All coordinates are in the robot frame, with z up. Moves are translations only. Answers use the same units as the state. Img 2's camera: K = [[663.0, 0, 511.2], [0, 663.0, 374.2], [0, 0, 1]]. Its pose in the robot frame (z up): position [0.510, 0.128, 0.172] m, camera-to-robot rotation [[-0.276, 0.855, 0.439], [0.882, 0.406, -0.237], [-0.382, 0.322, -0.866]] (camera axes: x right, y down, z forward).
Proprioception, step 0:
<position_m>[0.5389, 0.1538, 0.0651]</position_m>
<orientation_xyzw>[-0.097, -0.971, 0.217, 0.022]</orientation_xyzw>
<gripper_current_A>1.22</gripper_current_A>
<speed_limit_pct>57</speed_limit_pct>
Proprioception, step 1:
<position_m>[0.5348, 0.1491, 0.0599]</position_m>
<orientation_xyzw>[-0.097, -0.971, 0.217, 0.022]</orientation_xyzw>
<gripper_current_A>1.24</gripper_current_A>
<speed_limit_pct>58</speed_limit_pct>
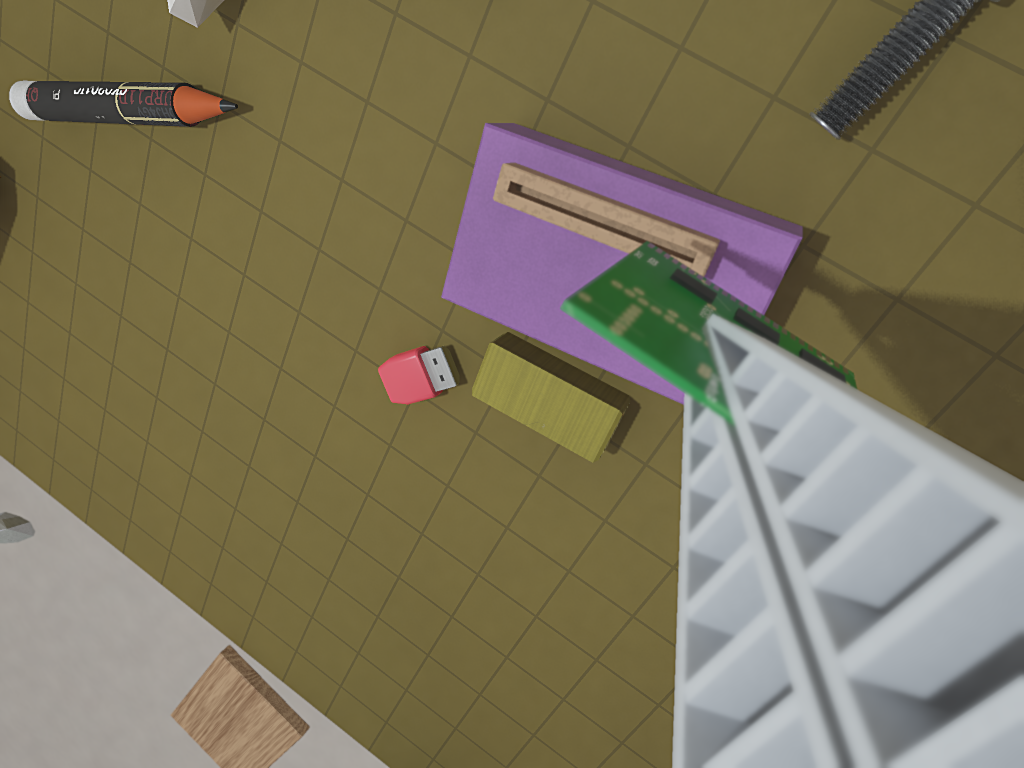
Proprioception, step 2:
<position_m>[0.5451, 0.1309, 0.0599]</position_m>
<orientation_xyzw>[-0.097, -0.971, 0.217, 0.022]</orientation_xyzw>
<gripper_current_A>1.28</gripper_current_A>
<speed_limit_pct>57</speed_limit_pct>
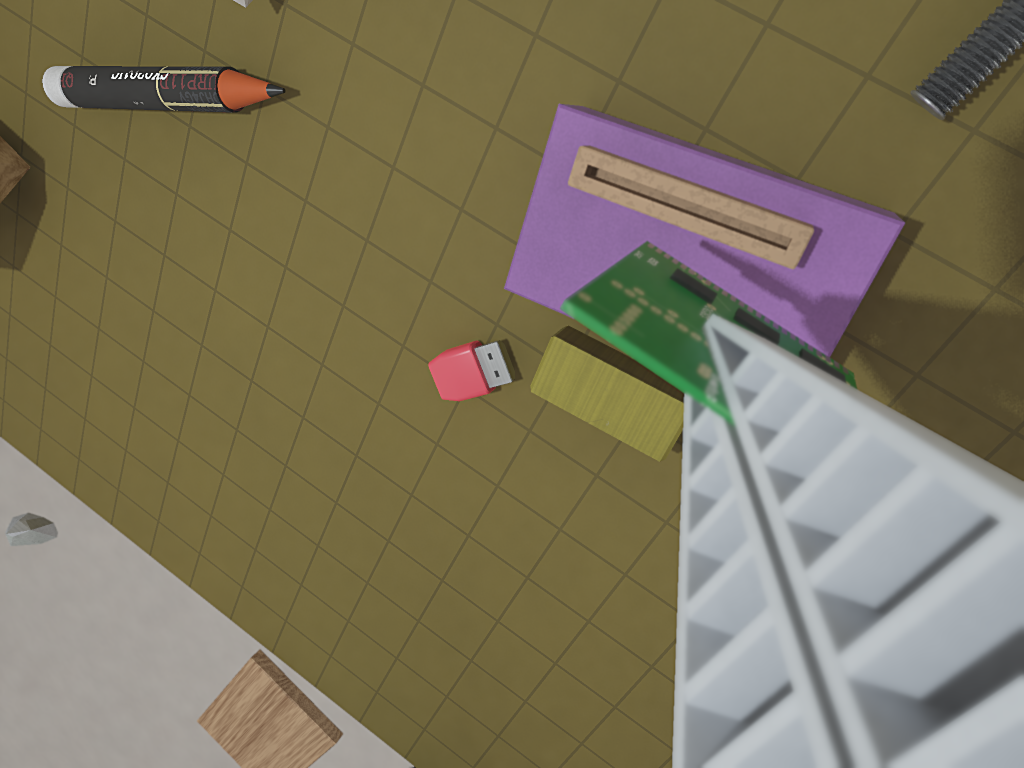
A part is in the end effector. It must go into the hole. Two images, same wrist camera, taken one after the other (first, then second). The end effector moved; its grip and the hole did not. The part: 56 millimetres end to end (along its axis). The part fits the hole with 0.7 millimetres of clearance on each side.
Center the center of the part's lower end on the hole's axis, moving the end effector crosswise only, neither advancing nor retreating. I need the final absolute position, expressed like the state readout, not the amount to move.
[0.5334, 0.1089, 0.0599]
